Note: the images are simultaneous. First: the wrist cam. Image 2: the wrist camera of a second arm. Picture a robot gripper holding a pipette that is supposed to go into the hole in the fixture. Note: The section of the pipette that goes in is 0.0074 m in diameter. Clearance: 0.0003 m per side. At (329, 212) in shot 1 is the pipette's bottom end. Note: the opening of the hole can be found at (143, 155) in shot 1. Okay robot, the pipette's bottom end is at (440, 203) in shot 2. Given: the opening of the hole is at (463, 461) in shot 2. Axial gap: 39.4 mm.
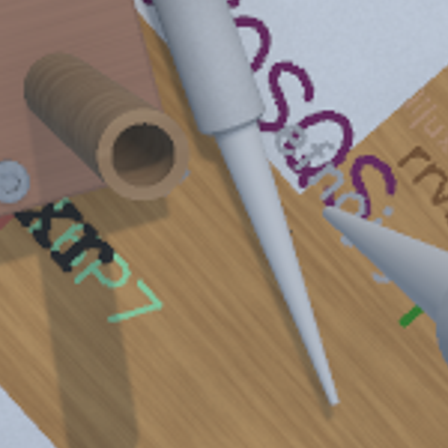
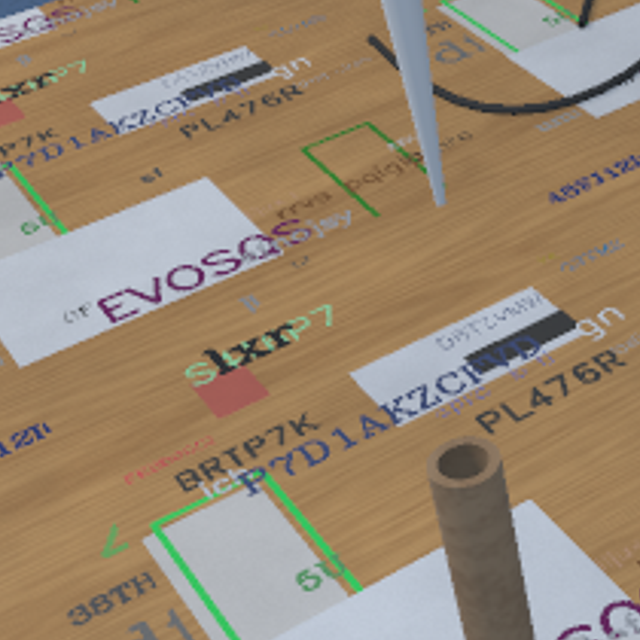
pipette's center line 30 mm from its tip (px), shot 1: (421, 271)
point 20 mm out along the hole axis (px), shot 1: (175, 180)
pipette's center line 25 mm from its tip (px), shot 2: (411, 49)
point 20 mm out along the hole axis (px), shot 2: (442, 361)
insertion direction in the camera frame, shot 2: [0.06, 0.78, 0.62]
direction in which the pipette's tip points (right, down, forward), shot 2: [0.06, 0.78, 0.62]
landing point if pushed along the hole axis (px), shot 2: (480, 408)
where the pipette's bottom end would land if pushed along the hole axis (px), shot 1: (241, 157)
